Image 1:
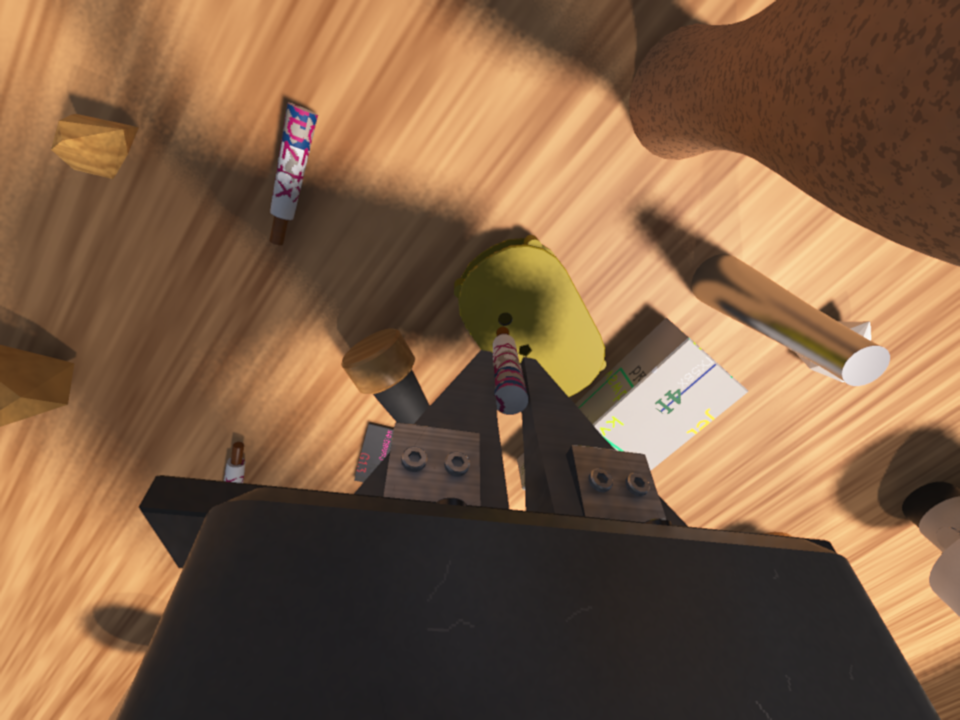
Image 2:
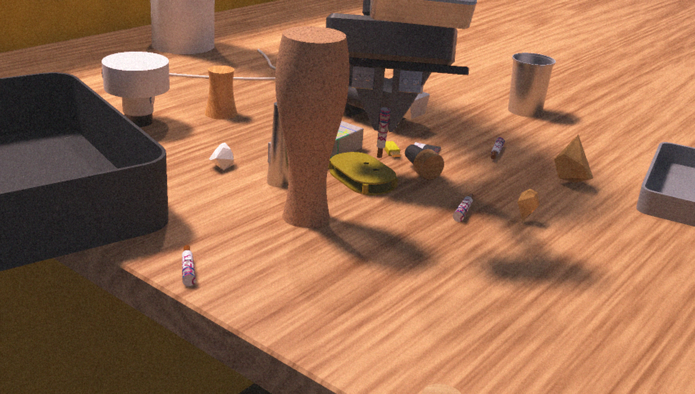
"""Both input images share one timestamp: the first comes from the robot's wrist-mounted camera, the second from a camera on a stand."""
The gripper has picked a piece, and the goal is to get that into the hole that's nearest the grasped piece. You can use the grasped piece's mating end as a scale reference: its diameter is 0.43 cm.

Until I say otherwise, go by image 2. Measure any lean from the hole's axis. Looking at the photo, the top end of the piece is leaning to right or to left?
right
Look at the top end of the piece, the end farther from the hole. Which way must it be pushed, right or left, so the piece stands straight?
Left
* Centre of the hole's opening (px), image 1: (505, 319)
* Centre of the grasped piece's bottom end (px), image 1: (502, 332)
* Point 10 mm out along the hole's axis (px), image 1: (508, 331)
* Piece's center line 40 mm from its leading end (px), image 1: (510, 398)
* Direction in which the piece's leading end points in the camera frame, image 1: [0.00, -0.45, 0.89]
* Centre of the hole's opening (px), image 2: (375, 169)
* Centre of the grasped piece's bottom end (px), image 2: (379, 157)
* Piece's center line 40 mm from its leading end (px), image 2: (385, 110)
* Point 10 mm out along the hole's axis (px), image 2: (376, 158)
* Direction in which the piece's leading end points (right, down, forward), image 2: [-0.11, 0.89, 0.45]
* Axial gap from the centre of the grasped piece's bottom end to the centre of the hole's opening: 11.3 mm
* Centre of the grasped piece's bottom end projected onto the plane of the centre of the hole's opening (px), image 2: (378, 170)
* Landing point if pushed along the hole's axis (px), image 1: (499, 319)
